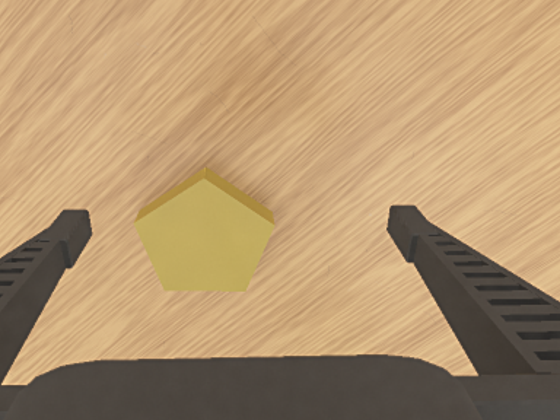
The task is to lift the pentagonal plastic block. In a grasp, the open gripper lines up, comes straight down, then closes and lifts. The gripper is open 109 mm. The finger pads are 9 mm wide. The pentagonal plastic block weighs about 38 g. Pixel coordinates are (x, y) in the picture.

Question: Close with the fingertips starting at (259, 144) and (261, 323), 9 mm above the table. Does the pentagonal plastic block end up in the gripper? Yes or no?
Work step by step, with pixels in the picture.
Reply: Way in: clear.
The fingers overlap it by 4 mm from their tips.
They meet a corner or a slope.
That's too steep for friction to hold.
Answer: No
